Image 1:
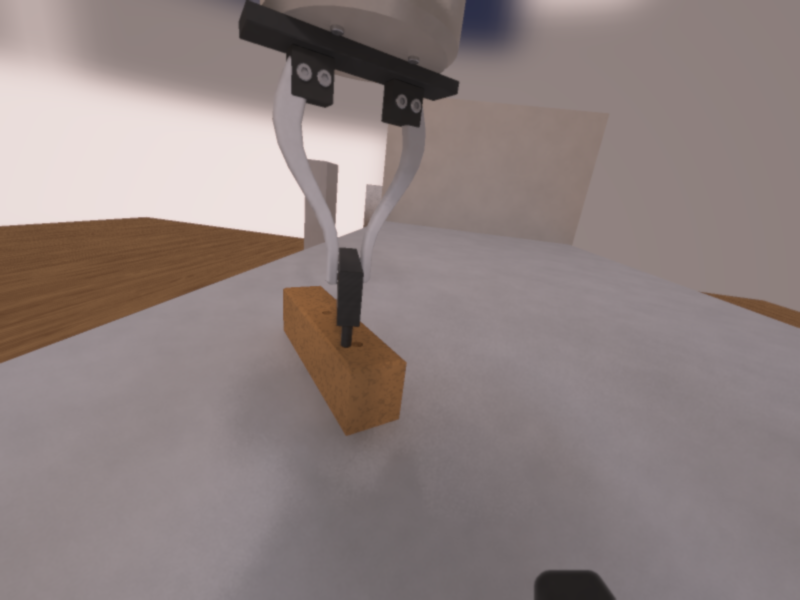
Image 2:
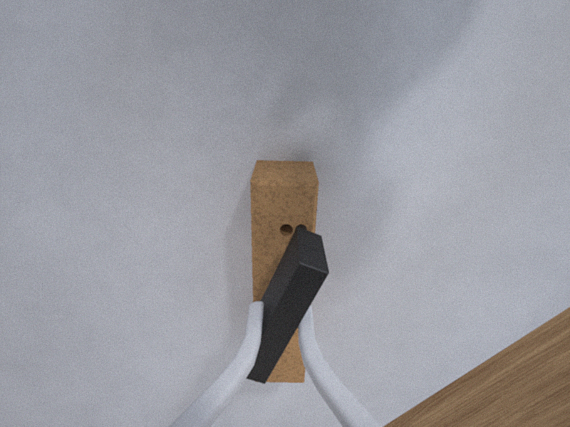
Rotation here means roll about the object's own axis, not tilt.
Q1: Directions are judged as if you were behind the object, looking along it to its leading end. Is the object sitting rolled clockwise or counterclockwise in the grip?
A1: Clockwise

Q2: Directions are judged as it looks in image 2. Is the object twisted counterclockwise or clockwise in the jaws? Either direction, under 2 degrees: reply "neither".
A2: Clockwise

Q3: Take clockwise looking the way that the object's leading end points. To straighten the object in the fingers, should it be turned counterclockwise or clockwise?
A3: Counterclockwise
